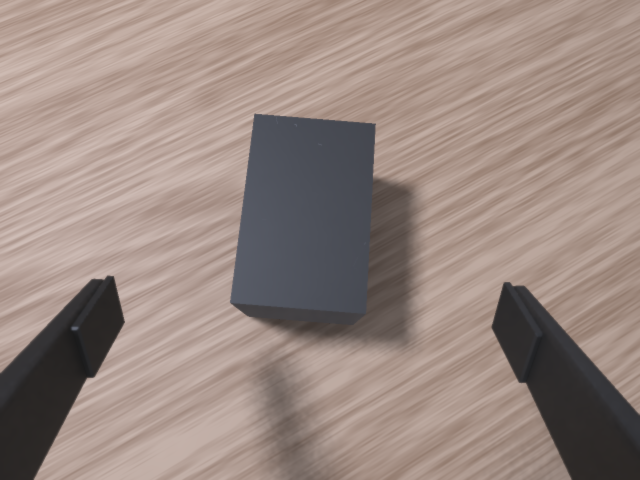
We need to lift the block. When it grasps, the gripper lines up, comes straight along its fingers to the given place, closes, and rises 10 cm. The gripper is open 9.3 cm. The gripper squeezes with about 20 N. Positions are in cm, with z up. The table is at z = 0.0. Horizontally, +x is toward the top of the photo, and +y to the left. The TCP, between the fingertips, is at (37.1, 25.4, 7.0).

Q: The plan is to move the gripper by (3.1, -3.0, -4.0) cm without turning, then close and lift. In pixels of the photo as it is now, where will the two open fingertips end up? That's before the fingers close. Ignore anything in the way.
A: (262, 225) and (527, 230)

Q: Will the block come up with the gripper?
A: No.
